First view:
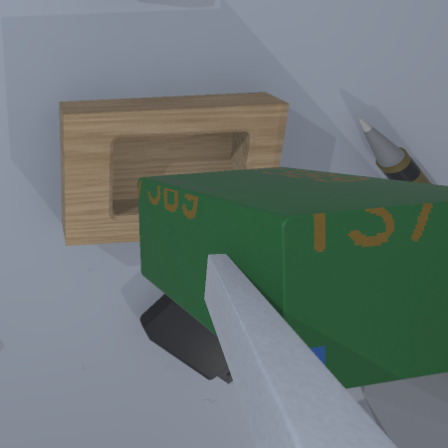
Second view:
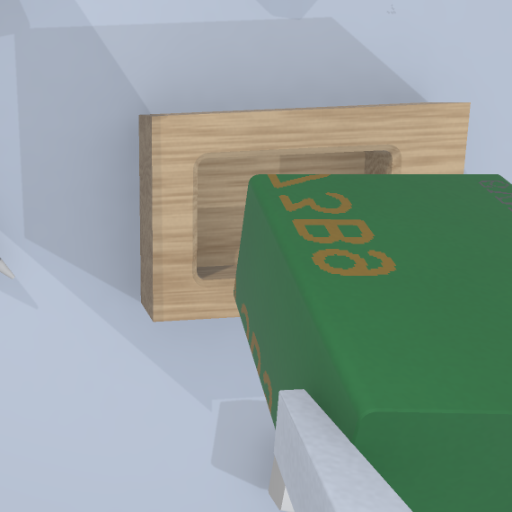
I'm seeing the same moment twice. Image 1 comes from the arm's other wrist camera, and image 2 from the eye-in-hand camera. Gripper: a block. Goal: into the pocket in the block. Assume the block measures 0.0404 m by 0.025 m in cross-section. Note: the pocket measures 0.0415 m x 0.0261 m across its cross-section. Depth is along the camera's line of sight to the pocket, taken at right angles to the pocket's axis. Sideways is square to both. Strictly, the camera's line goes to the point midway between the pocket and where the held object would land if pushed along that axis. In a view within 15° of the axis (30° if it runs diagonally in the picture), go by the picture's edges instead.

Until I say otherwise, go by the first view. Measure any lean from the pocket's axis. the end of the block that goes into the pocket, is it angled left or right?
left
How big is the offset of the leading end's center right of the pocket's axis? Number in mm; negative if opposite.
-0.3
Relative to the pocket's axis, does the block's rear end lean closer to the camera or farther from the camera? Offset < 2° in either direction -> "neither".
closer
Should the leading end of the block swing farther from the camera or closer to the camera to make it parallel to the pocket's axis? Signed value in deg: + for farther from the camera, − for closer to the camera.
-10
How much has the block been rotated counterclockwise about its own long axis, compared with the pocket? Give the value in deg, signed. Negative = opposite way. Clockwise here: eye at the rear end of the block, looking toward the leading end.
-1
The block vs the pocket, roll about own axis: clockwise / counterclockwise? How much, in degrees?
clockwise, 1°
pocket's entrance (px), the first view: (181, 176)
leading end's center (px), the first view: (214, 220)
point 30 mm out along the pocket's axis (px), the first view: (220, 225)
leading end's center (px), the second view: (359, 240)
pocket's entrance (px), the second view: (296, 217)
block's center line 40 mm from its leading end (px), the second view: (471, 405)
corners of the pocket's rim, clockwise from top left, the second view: (199, 159), (396, 150), (387, 271), (198, 282)
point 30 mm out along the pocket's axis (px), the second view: (369, 247)
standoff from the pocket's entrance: 26.6 mm
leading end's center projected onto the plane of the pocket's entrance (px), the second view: (296, 214)
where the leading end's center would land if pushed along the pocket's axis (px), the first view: (180, 178)
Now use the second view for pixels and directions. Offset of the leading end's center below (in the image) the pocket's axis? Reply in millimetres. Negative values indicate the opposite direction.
-0.5
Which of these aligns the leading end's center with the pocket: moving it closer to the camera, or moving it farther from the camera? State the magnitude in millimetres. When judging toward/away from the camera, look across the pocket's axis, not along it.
farther, 0.2 mm
